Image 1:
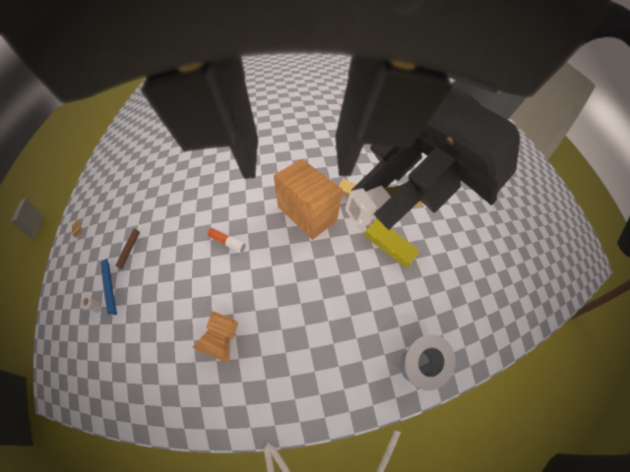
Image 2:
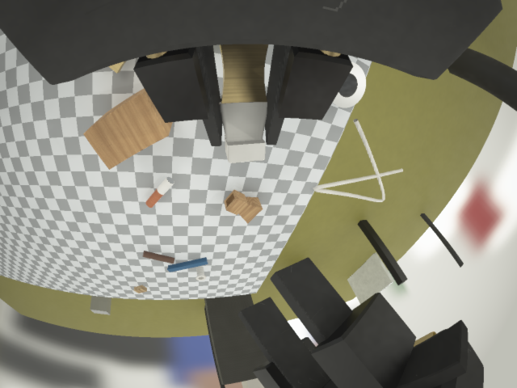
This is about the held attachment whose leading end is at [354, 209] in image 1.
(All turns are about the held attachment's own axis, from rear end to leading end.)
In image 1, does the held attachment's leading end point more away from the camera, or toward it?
toward
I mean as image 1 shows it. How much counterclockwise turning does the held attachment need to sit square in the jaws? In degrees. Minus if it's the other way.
10
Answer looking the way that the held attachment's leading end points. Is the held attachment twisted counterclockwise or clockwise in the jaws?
counterclockwise
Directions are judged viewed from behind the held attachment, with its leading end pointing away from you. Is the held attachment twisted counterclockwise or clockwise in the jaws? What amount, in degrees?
10° counterclockwise
